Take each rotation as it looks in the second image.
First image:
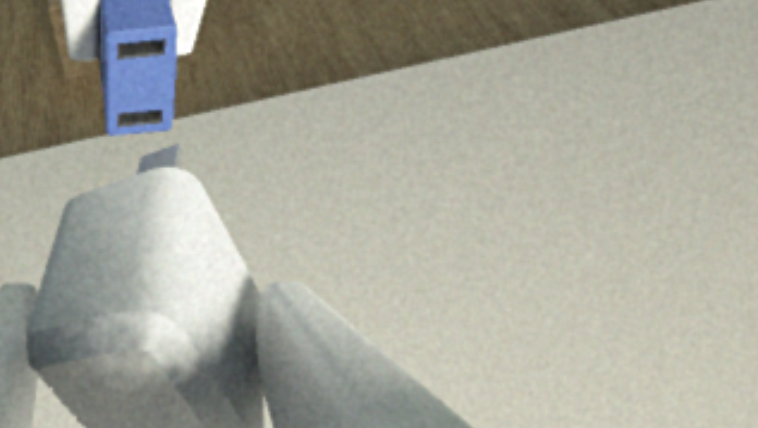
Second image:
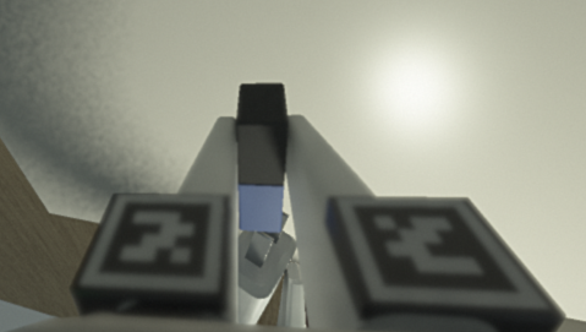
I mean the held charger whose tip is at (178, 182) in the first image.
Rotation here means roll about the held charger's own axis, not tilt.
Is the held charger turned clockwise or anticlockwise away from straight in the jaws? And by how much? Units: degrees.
28° clockwise
